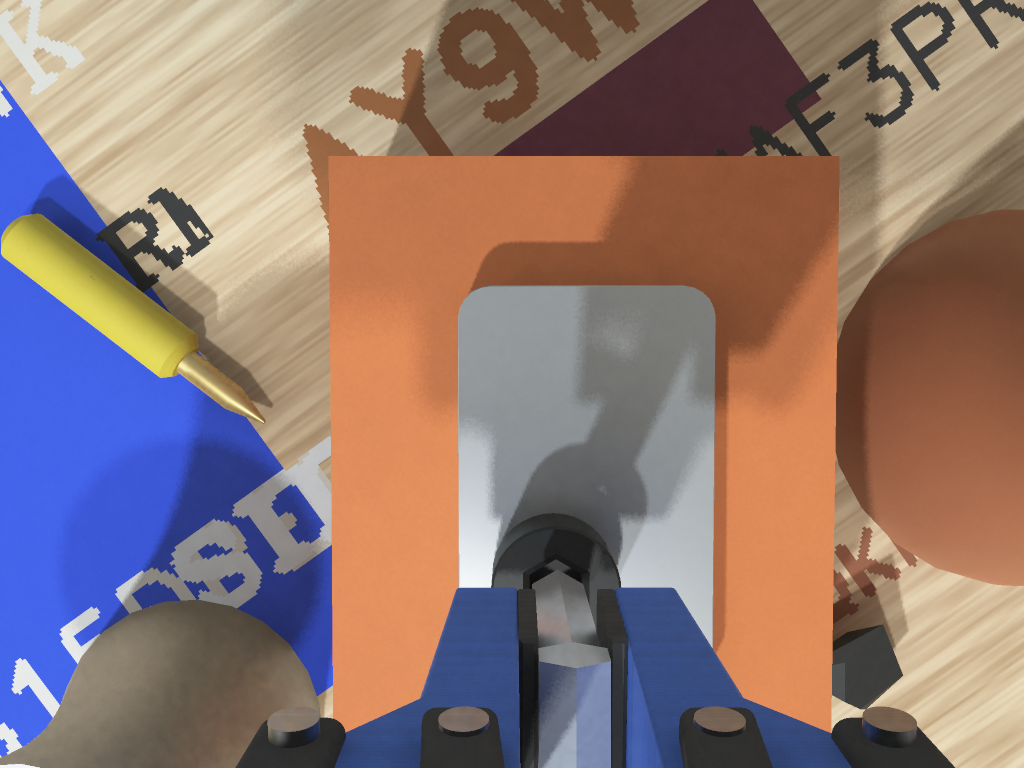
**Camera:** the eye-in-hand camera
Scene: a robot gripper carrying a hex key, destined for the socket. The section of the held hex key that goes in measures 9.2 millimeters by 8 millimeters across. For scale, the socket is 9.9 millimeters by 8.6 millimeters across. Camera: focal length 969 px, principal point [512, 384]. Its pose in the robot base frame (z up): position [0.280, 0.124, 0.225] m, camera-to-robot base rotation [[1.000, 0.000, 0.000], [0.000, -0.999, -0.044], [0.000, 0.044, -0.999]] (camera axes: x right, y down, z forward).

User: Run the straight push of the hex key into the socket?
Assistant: Yes. It's lined up and straight, so slide it straight in.
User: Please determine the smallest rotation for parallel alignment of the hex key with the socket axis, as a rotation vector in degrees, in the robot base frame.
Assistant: [0, 0, 0]
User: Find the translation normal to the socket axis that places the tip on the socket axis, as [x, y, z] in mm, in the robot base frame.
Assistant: [0.0, 0.1, 0.0]
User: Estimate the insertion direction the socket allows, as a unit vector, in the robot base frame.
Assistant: [0.00, 0.00, -1.00]
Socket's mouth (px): [556, 591]
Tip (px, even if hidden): [557, 597]
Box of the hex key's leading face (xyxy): [535, 574, 579, 621]
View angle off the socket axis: 15°
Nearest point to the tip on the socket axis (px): [557, 597]
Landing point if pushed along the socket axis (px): [556, 592]
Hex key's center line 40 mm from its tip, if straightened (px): [573, 689]
